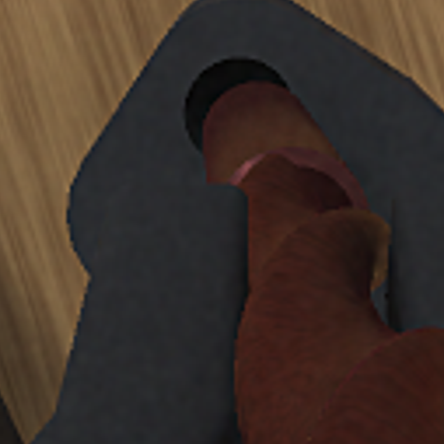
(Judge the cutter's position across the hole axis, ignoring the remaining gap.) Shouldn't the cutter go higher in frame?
Yes
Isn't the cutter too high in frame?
No
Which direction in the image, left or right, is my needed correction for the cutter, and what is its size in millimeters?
Left, 2.0 mm
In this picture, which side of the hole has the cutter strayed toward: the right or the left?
It has strayed toward the right.
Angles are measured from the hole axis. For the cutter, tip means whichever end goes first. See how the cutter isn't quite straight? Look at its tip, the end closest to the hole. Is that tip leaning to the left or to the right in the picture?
Left
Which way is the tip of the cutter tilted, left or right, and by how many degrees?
Left, 3 degrees
